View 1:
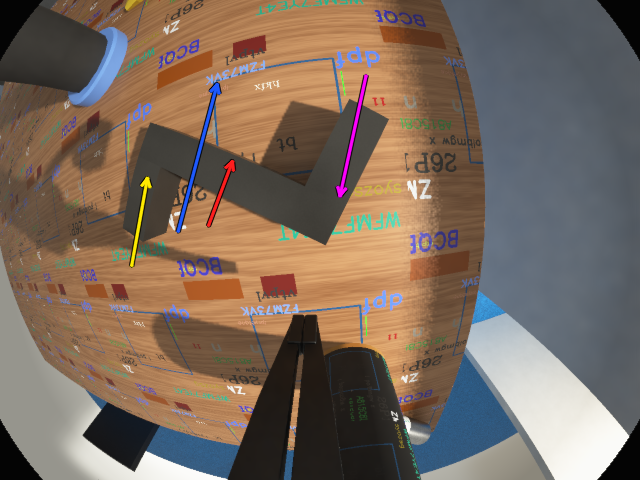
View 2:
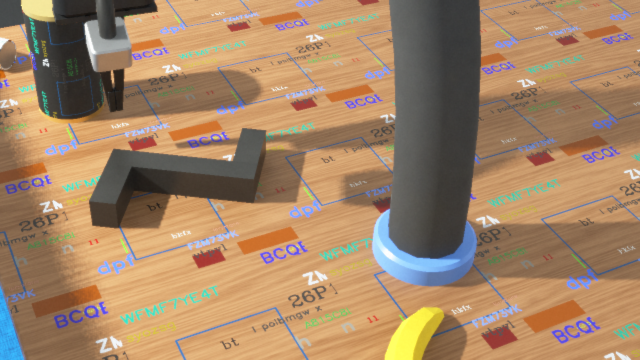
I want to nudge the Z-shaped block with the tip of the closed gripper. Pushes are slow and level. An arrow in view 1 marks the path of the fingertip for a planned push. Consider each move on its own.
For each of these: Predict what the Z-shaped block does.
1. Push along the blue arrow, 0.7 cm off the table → It slides, and turns clockwise by about 40° (seen from above).
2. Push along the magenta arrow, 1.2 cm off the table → It slides, and turns clockwise by about 25° (seen from above).
